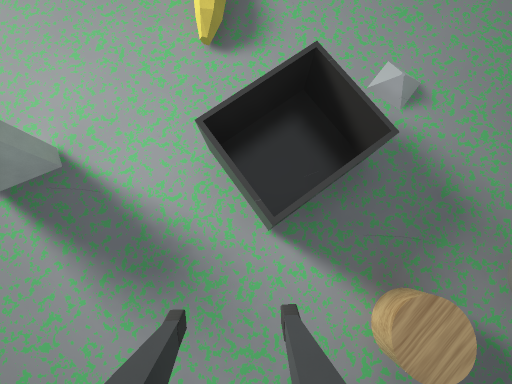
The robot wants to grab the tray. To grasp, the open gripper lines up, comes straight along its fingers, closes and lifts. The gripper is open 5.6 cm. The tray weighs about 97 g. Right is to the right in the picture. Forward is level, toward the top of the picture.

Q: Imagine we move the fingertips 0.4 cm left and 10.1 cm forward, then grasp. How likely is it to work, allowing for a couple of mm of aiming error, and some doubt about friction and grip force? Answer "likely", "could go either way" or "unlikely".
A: could go either way
